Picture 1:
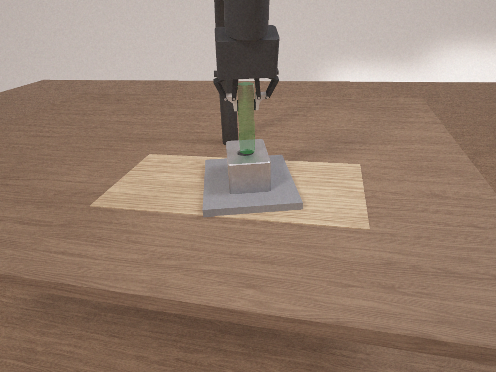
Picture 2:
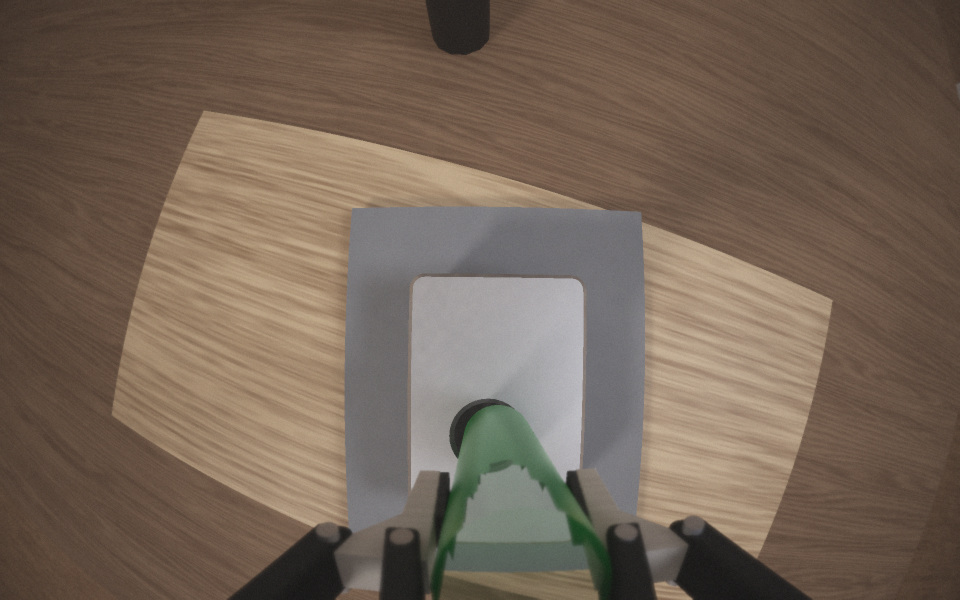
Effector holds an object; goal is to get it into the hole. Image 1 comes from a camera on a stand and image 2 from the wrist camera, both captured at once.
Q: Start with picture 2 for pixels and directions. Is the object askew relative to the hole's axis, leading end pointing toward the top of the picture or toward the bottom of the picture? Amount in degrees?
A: 1° down
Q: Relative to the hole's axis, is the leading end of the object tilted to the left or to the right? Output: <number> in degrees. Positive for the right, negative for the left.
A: -1
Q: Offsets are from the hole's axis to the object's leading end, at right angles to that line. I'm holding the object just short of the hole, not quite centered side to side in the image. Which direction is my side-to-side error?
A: Rightward.
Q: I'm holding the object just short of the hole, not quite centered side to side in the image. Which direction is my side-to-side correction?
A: Leftward.
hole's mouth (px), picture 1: (245, 152)
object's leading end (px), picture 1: (247, 151)
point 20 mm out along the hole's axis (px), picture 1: (244, 142)
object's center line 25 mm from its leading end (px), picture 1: (247, 139)
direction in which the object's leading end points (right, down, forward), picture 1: [0.03, 0.89, 0.45]
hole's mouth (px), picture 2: (487, 436)
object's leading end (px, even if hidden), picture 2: (497, 437)
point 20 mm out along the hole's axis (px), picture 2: (487, 447)
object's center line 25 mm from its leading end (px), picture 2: (499, 450)
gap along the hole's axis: 1.5 mm
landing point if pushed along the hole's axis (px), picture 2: (497, 436)
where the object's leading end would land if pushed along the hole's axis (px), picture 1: (247, 152)
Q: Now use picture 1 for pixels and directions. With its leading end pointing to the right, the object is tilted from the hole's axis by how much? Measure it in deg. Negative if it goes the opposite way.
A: -1
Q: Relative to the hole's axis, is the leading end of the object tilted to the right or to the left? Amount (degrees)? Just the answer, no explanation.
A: 1° left
